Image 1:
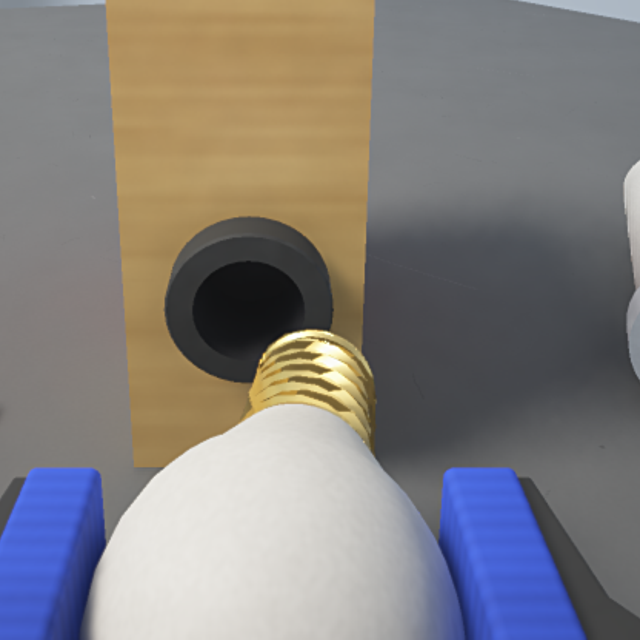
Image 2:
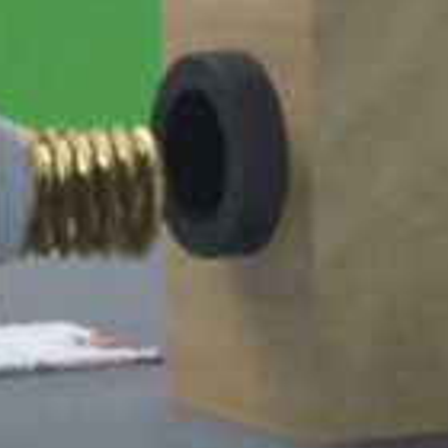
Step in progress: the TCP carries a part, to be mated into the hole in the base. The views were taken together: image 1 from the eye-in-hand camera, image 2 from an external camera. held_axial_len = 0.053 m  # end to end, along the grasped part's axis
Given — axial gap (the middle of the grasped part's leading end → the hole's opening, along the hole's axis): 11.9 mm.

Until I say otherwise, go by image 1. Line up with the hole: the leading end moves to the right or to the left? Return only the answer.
Left
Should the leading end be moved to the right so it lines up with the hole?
No
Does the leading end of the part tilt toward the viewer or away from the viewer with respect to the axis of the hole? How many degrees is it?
4.2° away
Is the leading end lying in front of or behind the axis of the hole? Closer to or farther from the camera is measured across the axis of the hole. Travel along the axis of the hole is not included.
Behind
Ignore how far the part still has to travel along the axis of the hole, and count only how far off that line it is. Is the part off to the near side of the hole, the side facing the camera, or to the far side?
far
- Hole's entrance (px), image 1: (248, 312)
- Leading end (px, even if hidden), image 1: (315, 381)
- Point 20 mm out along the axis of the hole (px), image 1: (243, 402)
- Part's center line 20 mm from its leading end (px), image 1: (297, 489)
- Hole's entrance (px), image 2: (194, 156)
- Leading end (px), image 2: (144, 194)
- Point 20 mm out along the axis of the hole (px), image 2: (49, 166)
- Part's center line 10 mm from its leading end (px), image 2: (65, 193)
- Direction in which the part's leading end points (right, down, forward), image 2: [1.00, 0.01, 0.09]
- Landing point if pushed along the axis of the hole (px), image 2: (232, 188)
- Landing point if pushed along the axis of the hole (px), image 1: (311, 330)
